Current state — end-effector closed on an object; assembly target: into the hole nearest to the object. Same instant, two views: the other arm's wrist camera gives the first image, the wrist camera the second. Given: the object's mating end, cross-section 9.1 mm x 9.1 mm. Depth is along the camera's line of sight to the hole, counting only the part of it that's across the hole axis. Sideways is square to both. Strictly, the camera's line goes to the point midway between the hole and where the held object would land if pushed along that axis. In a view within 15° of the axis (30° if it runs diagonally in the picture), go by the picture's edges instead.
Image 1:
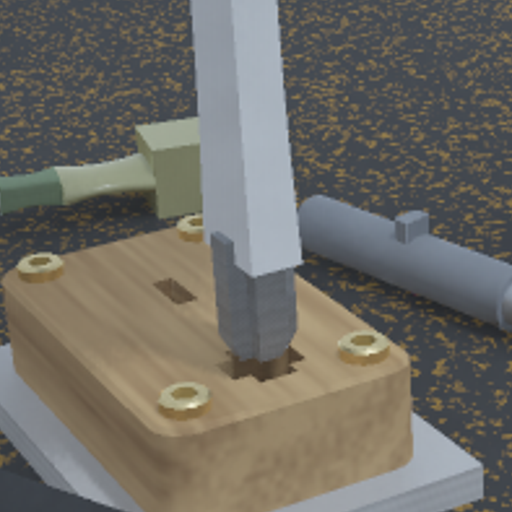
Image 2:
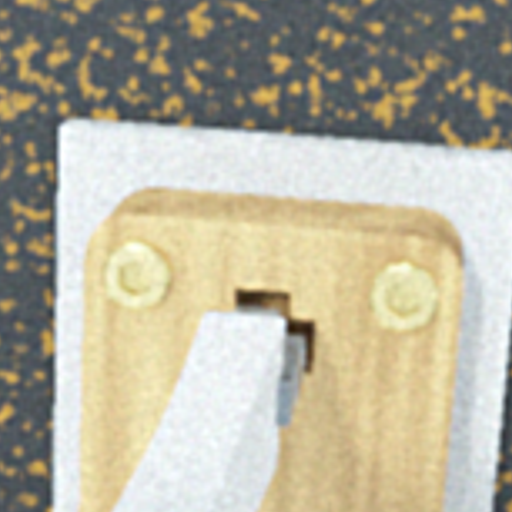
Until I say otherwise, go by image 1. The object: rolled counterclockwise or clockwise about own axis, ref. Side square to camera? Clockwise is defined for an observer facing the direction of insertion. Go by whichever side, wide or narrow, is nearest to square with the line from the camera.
counterclockwise
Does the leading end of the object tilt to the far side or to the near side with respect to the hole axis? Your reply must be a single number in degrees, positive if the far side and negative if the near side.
0
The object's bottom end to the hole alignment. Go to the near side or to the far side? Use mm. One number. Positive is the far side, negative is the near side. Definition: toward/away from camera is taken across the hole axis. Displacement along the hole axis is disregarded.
0
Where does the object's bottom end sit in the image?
(259, 349)
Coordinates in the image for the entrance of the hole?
(260, 361)
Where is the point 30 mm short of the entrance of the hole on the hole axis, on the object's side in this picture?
(243, 139)
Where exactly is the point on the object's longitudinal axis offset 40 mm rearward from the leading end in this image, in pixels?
(236, 45)
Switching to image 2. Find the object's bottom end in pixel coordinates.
(258, 347)
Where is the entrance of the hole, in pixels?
(260, 342)
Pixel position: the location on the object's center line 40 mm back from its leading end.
(198, 496)
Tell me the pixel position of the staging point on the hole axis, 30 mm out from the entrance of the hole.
(219, 445)
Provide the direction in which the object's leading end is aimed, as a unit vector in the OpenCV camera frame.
[0.08, -0.32, 0.94]
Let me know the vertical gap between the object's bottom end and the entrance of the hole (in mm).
2 mm
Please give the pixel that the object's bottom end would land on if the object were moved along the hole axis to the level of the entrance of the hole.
(260, 342)
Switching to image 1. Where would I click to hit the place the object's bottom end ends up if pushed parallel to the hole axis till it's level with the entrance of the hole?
(260, 361)
